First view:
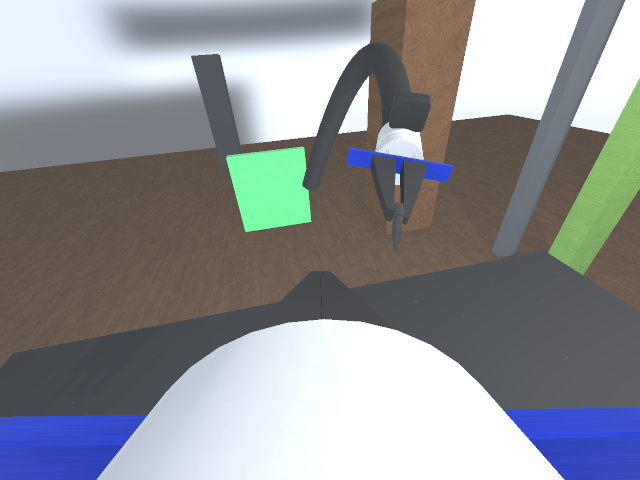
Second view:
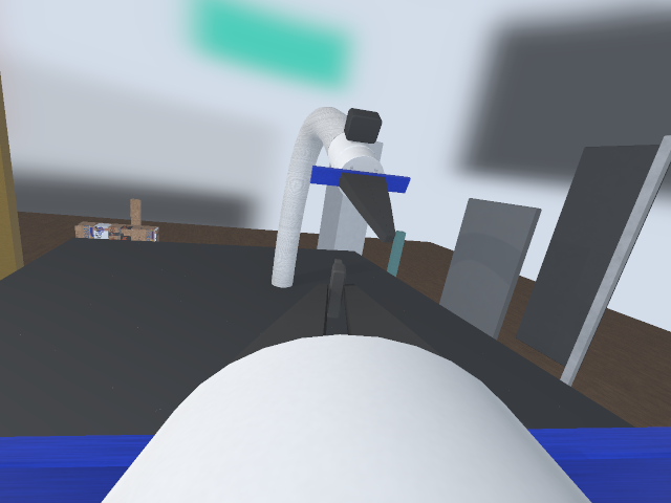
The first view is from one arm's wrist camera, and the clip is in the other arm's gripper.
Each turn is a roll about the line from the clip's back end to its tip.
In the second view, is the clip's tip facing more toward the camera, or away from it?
Away
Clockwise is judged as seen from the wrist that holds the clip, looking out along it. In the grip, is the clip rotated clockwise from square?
Yes
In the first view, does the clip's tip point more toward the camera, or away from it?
Toward
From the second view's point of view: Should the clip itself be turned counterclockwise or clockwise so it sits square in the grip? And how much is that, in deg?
9.0 deg counterclockwise
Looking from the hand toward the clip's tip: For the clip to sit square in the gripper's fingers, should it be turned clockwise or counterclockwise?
Counterclockwise
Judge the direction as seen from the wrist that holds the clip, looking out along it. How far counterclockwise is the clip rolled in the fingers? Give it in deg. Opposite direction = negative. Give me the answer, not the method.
-9.0
